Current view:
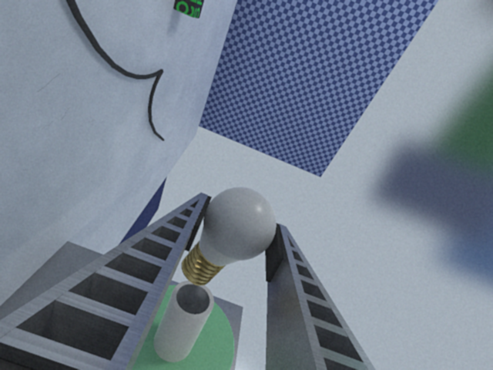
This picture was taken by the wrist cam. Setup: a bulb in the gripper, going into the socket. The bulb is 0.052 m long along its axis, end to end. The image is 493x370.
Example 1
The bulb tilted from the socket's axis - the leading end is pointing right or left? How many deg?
left, 14°
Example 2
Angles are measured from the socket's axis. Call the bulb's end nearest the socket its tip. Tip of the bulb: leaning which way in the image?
Left
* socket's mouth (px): [193, 298]
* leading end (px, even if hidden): [195, 270]
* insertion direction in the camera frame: [-0.37, 0.81, 0.46]
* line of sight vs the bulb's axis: 47°
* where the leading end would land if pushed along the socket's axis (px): [185, 295]
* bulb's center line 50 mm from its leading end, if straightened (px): [232, 187]
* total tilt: 14°
